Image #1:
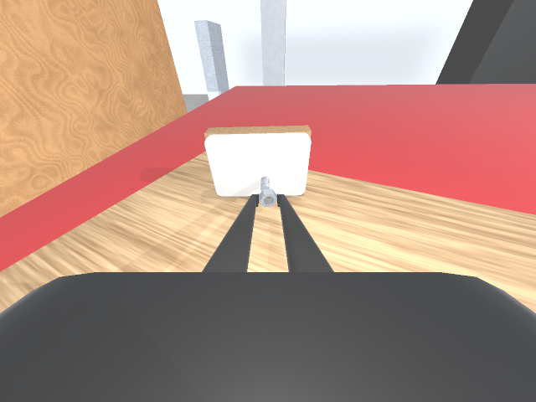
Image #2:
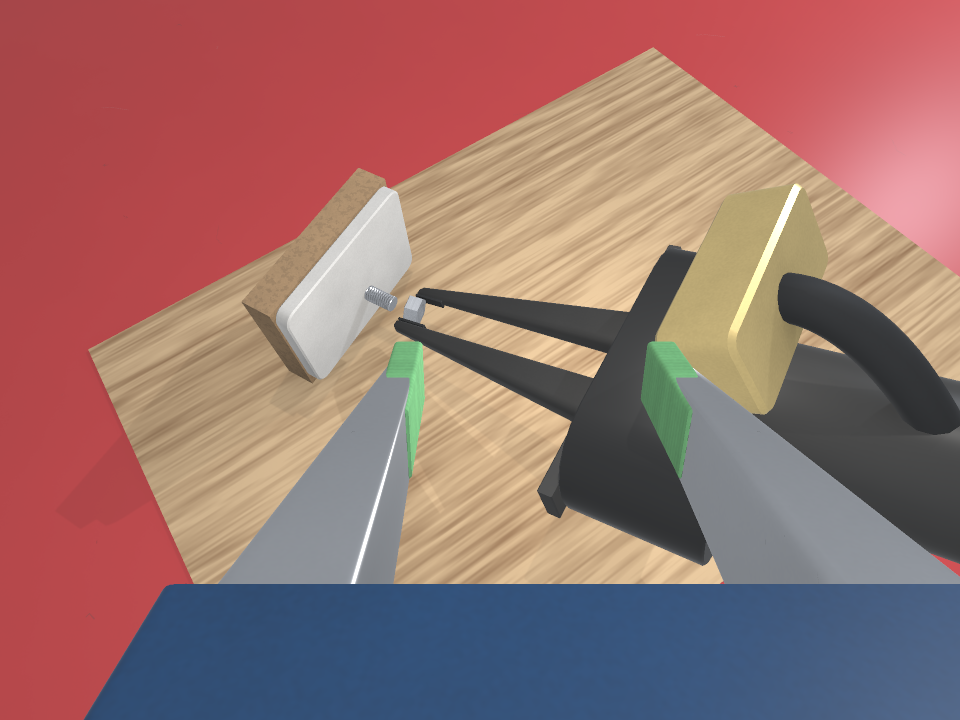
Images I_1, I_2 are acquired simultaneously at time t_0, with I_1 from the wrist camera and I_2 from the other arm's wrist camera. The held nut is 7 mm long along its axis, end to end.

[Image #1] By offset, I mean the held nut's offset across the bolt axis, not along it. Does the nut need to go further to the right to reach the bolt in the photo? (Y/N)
N
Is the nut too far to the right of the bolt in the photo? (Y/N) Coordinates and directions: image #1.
Y
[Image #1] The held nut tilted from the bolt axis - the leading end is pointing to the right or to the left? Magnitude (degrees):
Left, 12 degrees
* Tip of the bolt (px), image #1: (265, 189)
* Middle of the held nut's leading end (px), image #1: (267, 195)
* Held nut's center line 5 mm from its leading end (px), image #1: (268, 199)
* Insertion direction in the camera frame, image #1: [0.01, -0.62, 0.79]
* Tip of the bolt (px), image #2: (393, 304)
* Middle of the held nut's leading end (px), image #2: (408, 308)
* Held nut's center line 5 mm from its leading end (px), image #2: (417, 311)
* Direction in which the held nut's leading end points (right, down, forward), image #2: [-0.95, -0.29, 0.14]
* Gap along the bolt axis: 7 mm
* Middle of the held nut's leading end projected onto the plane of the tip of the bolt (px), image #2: (395, 302)
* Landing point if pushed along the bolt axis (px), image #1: (267, 189)
